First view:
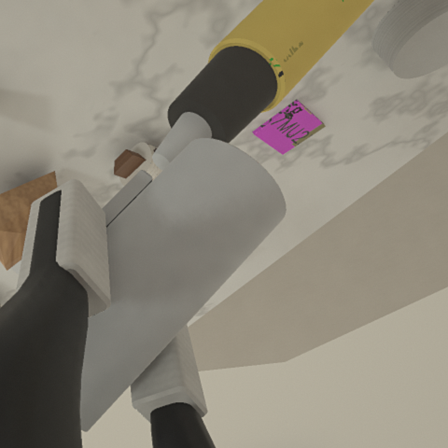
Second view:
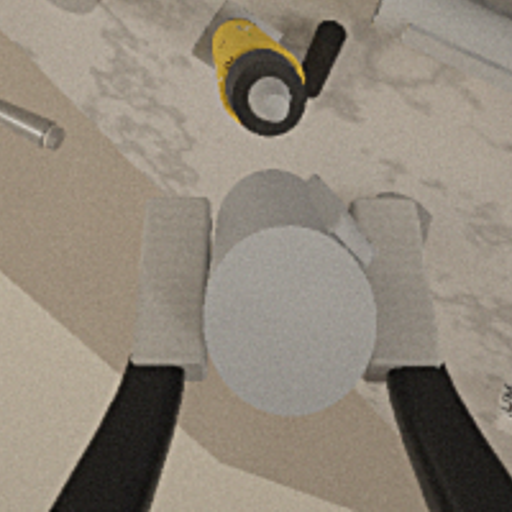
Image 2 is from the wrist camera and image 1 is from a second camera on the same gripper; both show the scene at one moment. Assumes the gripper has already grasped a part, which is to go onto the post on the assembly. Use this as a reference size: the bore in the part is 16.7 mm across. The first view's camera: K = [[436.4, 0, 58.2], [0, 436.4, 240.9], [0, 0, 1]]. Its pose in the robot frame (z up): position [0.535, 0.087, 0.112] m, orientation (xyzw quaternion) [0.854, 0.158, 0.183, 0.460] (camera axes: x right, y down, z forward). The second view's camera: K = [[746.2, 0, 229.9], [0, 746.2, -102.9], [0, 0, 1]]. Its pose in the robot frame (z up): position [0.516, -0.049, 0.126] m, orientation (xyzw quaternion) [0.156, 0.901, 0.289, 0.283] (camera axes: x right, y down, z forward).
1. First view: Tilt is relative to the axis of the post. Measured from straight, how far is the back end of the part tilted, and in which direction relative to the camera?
6°, away from the camera
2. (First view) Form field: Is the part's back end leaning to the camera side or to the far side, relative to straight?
The back end leans 6° to the far side.
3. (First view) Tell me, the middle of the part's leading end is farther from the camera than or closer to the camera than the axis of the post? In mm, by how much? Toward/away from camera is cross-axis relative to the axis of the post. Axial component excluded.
Closer, 15 mm
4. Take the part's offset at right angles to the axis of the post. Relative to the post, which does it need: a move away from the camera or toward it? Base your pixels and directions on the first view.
away
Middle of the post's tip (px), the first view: (161, 162)
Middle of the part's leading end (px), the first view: (233, 181)
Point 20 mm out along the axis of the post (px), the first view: (95, 230)
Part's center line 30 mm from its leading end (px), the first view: (106, 314)
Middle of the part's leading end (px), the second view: (273, 228)
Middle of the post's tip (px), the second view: (275, 107)
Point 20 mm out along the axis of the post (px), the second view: (288, 130)
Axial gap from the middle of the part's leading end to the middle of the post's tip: 3 mm
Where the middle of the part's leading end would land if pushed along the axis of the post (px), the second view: (271, 223)
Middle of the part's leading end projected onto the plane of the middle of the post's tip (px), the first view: (243, 170)
